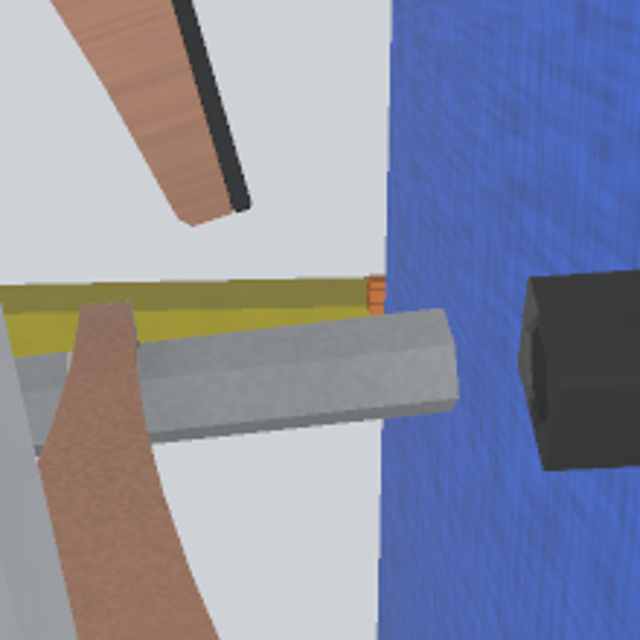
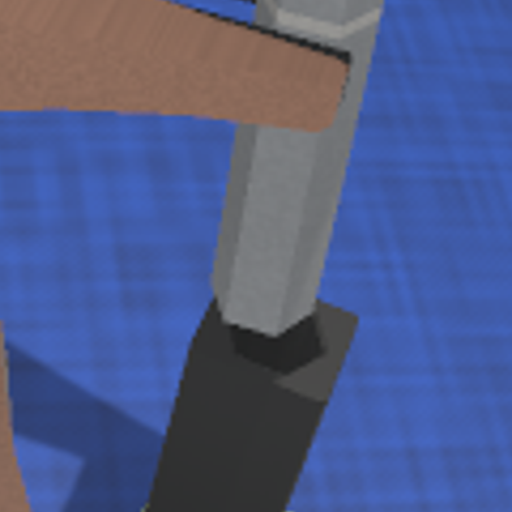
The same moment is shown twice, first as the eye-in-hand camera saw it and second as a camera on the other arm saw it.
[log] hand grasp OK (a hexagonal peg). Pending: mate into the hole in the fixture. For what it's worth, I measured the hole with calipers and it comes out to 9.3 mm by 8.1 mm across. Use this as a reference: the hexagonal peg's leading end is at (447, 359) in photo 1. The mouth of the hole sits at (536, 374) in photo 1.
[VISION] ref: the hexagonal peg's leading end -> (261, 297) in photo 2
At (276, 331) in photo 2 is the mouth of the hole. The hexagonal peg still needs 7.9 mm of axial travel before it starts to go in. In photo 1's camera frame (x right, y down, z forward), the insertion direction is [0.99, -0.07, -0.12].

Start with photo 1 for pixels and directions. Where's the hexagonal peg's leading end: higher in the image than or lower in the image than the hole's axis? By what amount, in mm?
1.7 mm higher
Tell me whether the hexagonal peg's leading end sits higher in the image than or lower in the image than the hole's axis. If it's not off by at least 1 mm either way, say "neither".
higher
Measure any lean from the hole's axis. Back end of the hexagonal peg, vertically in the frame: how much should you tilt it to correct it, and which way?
3°, up
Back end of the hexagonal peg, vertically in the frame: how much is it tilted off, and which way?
3°, down
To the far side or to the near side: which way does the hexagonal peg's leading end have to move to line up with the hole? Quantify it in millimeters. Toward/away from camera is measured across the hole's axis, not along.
4.5 mm to the far side
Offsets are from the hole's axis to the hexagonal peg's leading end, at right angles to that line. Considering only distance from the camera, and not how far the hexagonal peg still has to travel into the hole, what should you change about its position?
Move it farther from the camera
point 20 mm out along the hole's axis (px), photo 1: (301, 388)
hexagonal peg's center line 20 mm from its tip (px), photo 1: (208, 387)
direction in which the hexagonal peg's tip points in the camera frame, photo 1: [0.99, -0.12, -0.07]
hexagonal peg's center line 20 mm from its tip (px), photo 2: (298, 112)
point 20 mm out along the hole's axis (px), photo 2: (328, 168)
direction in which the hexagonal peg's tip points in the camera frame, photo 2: [-0.02, 0.61, 0.79]
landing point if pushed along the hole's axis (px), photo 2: (242, 358)
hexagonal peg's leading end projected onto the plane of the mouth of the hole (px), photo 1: (545, 353)
